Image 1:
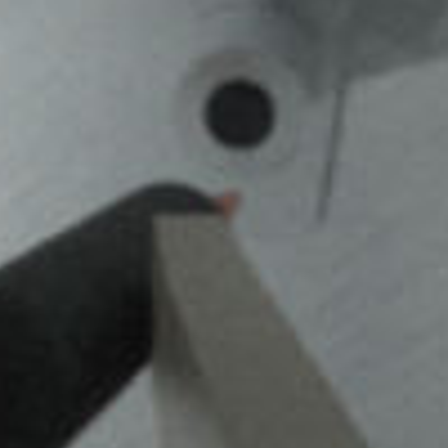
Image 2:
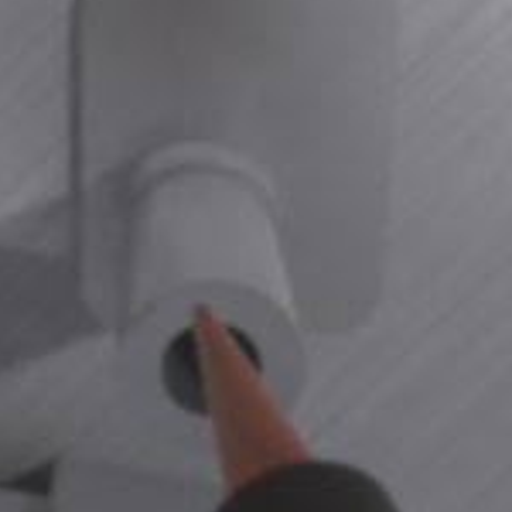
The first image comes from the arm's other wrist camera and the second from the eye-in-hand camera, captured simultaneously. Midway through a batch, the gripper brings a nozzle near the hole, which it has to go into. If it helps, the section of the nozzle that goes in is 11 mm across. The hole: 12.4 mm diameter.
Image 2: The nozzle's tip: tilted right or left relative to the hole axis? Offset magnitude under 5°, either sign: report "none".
left
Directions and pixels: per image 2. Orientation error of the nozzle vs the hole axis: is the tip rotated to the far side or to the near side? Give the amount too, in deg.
near side, 7°
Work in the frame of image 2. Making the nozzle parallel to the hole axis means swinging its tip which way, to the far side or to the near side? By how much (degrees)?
far side, 7°
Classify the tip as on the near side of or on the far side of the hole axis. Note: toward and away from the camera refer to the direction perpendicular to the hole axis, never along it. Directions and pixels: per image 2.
near side
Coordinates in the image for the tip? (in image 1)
(237, 195)
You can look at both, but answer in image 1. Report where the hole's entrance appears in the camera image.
(239, 115)
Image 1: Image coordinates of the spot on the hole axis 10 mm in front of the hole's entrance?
(236, 128)
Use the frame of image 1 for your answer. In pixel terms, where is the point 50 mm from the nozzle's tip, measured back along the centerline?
(165, 251)
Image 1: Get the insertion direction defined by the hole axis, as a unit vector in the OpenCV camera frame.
[0.18, -0.31, 0.93]
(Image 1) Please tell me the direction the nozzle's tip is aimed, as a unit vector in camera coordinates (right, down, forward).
[0.31, -0.19, 0.93]
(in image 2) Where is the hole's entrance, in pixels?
(211, 369)
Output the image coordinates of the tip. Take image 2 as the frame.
(201, 311)
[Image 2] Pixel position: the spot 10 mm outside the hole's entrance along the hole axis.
(214, 402)
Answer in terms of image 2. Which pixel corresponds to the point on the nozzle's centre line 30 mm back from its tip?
(257, 446)
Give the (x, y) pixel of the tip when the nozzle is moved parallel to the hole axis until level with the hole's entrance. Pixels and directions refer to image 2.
(198, 282)
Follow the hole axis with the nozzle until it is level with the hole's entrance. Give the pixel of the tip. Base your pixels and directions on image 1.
(241, 180)
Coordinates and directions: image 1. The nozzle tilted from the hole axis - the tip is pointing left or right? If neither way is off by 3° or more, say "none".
right
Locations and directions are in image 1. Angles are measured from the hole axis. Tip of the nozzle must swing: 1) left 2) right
1
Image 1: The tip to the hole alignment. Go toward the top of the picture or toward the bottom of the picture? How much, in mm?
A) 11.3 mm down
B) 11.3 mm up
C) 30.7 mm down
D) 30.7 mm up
B
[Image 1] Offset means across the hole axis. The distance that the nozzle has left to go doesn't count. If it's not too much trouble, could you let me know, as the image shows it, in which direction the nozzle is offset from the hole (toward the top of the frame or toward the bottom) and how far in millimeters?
Toward the bottom of the frame, 11.3 mm
